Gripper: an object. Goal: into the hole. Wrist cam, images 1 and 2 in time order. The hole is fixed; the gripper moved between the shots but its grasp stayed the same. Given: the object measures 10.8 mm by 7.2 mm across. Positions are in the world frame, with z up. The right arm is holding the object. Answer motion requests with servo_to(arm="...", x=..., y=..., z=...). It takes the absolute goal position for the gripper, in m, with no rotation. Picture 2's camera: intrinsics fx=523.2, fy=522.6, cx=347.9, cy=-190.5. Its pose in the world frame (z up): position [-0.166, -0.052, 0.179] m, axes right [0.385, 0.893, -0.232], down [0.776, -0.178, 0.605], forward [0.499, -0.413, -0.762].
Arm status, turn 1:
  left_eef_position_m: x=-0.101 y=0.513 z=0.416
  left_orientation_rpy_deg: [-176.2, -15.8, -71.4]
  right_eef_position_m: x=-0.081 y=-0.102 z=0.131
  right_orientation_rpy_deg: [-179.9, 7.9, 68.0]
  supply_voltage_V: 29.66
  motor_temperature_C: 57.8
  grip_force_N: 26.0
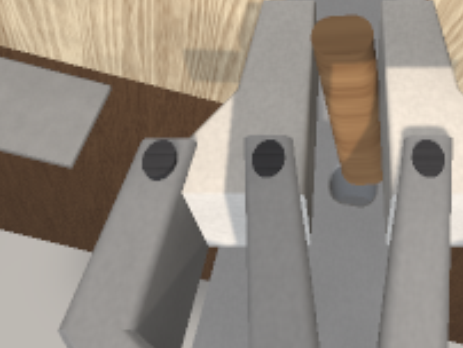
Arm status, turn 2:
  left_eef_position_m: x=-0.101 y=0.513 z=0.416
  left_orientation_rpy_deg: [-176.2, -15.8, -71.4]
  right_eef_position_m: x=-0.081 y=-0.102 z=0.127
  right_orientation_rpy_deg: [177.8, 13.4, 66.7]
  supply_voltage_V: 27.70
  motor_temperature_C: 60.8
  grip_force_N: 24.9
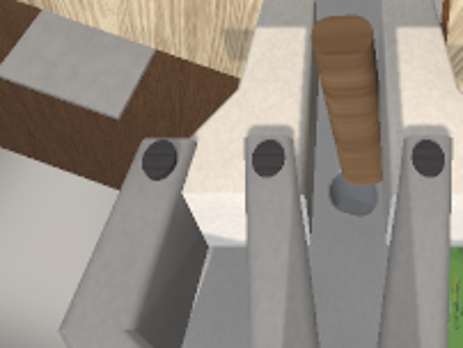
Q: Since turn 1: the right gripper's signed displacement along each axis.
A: x=0.000 y=0.000 z=-0.004

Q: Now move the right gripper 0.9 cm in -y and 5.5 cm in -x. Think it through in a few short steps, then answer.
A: Now at x=-0.081 y=-0.102 z=0.127
Move by x=-0.055 y=-0.009 z=0.000
x: -0.081 - 0.055 = -0.136
y: -0.102 - 0.009 = -0.111
z: 0.127 + 0.000 = 0.127
Answer: servo_to(arm="right", x=-0.136, y=-0.111, z=0.127)
